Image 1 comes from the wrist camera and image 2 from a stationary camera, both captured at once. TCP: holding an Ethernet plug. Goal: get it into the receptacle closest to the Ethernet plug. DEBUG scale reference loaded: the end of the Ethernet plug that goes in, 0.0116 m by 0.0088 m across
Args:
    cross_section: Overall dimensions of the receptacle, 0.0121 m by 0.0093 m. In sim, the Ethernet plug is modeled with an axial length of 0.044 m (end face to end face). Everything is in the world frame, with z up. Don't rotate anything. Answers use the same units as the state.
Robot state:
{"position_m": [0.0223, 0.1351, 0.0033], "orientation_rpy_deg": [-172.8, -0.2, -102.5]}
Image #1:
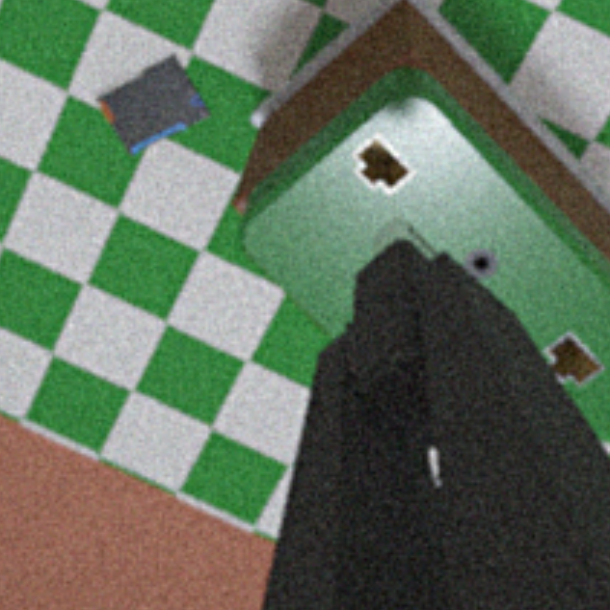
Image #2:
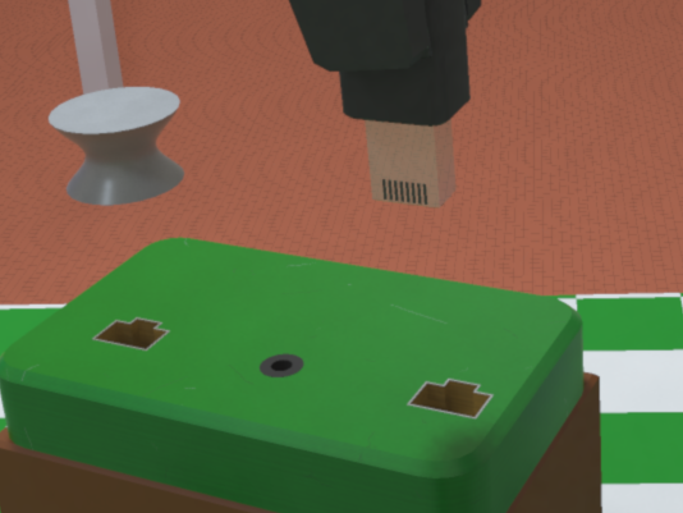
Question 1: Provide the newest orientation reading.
[-172.8, -0.2, -102.5]
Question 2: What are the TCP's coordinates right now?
[0.0223, 0.1351, 0.0033]
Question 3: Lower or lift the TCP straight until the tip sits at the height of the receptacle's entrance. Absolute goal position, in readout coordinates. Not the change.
[0.0223, 0.1351, -0.0367]
